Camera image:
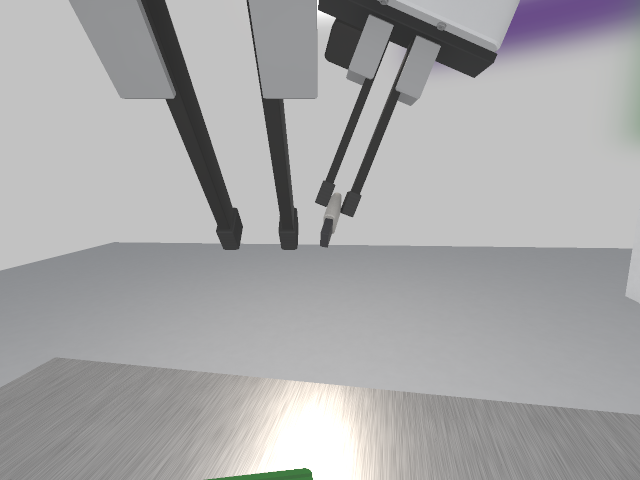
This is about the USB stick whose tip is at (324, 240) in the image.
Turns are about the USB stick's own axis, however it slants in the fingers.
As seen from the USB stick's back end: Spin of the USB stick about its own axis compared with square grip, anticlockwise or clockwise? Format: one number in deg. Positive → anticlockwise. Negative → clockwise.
-15
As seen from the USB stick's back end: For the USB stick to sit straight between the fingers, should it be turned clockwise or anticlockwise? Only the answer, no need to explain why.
anticlockwise
